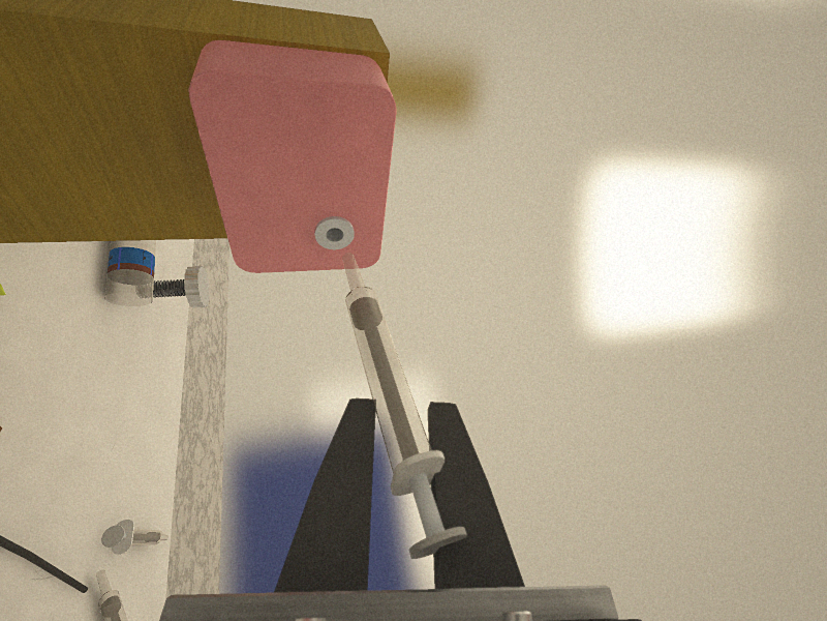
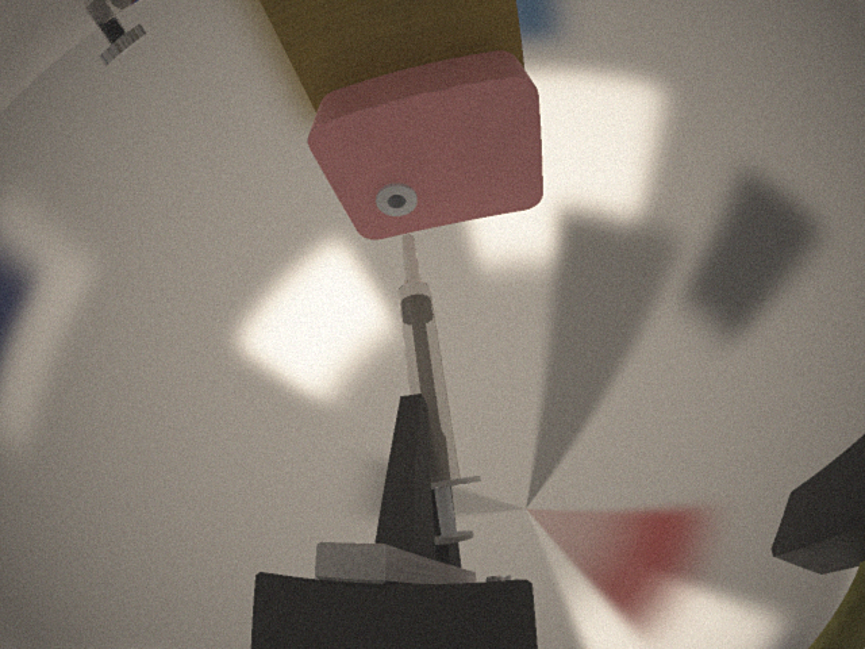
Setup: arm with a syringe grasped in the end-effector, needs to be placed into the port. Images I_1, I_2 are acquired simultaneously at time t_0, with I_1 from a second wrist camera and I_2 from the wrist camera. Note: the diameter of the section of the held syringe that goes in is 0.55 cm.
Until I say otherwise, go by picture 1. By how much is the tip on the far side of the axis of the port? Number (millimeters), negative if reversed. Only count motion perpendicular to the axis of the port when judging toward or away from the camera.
-2.6
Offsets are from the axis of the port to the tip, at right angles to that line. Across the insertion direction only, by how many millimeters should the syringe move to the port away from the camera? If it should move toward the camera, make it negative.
+2.6 mm
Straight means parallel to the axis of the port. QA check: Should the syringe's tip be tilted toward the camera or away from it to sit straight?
The tip should be tilted 3° toward the camera.
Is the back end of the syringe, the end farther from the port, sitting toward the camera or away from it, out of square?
Toward the camera
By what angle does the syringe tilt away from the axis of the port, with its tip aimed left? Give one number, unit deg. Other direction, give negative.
+5
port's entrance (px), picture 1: x=334, y=234
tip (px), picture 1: x=348, y=257
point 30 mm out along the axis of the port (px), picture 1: x=342, y=288
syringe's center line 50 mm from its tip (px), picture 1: x=381, y=363
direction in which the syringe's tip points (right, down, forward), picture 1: [-0.32, -0.71, 0.63]
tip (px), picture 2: x=407, y=237
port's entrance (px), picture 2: x=396, y=201
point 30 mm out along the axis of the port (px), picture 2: x=396, y=261
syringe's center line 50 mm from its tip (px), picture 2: x=425, y=371
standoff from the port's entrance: 17.1 mm
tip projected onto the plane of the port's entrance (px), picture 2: x=406, y=205
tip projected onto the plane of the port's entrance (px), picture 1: x=343, y=228
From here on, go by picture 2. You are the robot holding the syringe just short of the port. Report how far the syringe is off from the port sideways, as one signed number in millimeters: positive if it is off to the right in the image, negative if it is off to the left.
+3.9 mm
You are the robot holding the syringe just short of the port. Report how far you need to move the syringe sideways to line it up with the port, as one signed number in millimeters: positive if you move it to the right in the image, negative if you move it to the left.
-3.9 mm
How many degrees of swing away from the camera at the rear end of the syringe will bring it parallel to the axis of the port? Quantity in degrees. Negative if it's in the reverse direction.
-4
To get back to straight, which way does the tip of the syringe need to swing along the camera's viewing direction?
Away from the camera
